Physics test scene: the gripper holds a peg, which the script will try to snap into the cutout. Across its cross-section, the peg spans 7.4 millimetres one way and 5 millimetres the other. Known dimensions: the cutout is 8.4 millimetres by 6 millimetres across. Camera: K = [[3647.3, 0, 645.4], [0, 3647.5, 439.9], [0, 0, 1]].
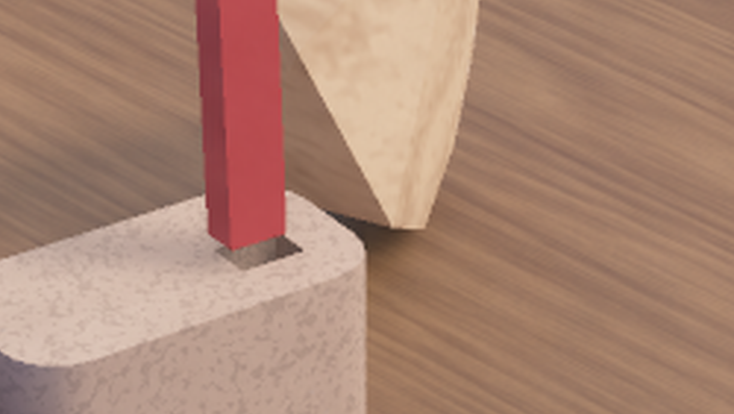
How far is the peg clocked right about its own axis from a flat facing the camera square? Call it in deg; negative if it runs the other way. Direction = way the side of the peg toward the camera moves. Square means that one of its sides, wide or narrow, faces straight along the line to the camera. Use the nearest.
31

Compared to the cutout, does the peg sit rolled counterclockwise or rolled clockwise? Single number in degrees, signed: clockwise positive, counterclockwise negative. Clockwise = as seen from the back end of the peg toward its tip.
0
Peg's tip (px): (247,235)
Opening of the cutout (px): (259,250)
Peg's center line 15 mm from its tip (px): (241,115)
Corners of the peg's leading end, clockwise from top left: (207,236), (263,218), (287,234), (231,252)
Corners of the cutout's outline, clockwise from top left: (213,249), (275,229), (305,250), (242,271)
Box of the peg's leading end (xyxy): [207, 218, 287, 252]
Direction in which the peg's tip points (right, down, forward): [-0.01, 0.86, 0.51]
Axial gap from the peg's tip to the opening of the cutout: 0.0024 m
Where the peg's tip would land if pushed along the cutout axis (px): (247,254)
